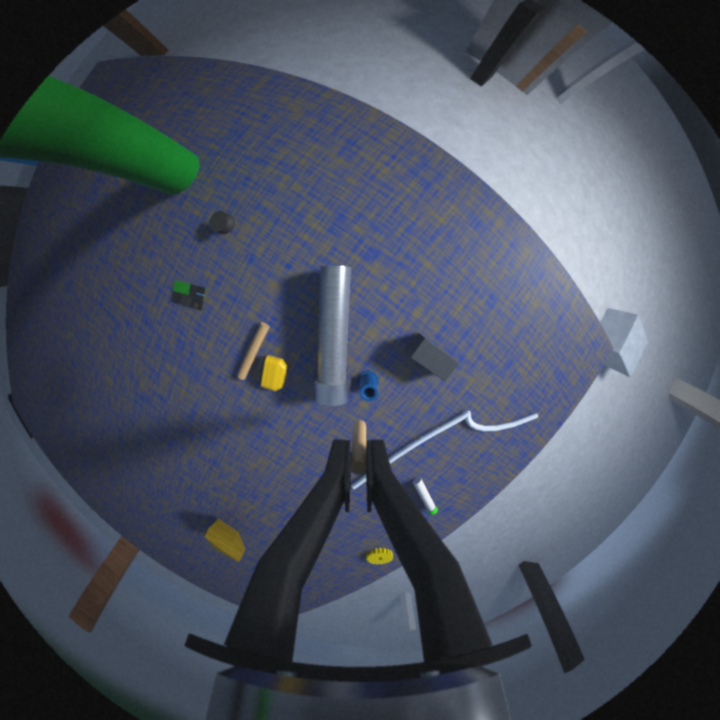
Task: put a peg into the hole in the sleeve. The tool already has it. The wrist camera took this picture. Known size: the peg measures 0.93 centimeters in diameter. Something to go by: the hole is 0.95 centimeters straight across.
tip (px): (359, 425)
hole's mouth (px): (369, 393)
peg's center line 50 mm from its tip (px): (358, 458)
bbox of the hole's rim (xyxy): [363, 388, 374, 398]
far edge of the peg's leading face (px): (359, 430)
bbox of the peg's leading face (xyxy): [353, 420, 365, 430]
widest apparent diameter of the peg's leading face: 12 px
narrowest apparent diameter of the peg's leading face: 11 px
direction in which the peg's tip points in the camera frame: [0.01, -0.15, 0.99]
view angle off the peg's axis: 23°
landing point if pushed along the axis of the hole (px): (359, 407)
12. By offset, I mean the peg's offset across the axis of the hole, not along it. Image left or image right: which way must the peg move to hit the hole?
Image right
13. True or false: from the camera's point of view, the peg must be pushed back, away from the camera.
False
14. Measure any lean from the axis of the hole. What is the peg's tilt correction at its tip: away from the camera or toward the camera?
The tip needs 8° toward the camera.
